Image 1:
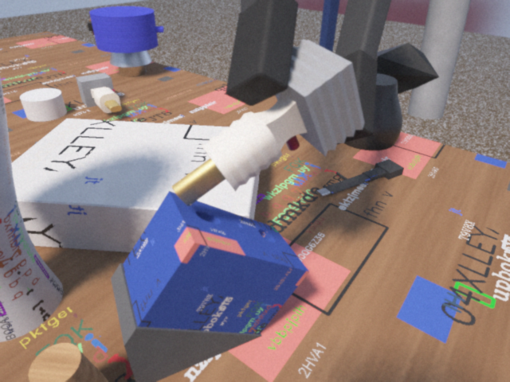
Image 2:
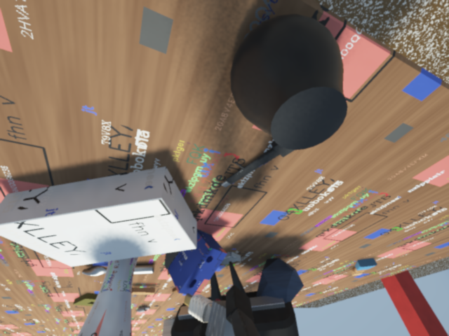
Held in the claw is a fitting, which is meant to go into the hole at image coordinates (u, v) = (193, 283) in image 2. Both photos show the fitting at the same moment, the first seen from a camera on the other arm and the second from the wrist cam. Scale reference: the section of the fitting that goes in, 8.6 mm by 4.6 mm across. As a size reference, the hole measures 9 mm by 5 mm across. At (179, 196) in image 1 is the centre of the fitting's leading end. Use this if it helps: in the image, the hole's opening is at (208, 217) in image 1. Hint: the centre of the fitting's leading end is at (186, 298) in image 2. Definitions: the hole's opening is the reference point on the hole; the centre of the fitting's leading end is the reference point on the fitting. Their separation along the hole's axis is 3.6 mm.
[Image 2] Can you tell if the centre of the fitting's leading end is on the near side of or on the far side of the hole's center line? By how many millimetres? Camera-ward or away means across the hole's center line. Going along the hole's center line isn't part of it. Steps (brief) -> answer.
Image 2: tip at (186, 298), hole at (193, 283)
Image 1: tip at (179, 196), hole at (208, 217)
Let g be the gap along the axis, d the offset away from image 2's camera, and s the offset to the right in image 2
s ≈ -10.5 mm
In image 2 it looks 6.9 mm out along the axis: 0.79 g + 0.61 d + 0.02 s = 6.9
In image 1 it looks 0.5 mm out along the axis: 0.93 g - 0.37 d + 0.02 s = 0.5
Solving: g = 3.6 mm, d = 7.0 mm
=> far side, 7.0 mm

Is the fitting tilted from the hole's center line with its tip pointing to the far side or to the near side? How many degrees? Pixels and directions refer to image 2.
far side, 15 degrees

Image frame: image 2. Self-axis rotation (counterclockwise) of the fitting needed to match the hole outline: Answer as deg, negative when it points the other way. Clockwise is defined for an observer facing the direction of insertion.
-5

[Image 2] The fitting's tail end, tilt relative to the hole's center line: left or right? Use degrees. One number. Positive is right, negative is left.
21

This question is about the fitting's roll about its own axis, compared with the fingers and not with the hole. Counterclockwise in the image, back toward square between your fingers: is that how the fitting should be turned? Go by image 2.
No

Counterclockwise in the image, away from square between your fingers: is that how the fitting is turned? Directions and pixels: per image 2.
Yes
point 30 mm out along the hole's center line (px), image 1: (261, 137)
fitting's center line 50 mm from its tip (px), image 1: (317, 96)
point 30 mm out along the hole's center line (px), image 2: (208, 311)
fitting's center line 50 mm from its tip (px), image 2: (226, 323)
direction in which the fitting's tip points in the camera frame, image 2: [-0.71, 0.07, 0.70]
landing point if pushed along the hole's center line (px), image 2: (185, 295)
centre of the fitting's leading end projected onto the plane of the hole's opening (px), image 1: (173, 206)

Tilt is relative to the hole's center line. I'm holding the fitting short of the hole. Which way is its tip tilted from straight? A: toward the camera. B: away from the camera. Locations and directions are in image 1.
A

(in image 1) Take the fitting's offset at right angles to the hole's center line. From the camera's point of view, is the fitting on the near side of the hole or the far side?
The near side.

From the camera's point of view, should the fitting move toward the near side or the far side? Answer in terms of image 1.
Toward the far side.
